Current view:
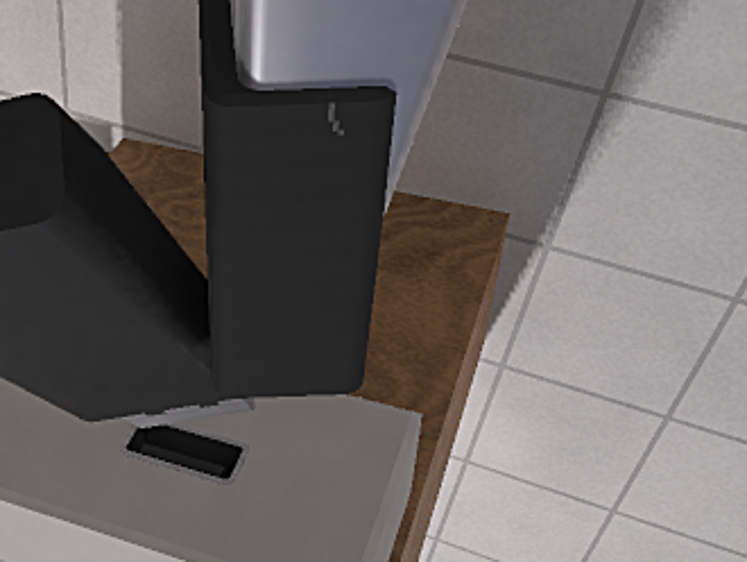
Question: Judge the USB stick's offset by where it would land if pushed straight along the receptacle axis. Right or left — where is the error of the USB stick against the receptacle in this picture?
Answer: Right
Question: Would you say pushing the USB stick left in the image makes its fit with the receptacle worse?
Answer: No
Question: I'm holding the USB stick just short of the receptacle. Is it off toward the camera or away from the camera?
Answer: It's off toward the camera.
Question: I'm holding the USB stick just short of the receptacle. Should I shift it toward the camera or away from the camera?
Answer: I should shift it away from the camera.
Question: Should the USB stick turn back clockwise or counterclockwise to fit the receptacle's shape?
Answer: clockwise
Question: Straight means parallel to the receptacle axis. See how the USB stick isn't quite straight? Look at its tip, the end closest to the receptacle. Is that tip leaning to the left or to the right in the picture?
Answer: Right
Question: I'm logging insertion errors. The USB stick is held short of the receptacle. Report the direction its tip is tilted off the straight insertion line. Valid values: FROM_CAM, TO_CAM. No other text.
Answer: FROM_CAM
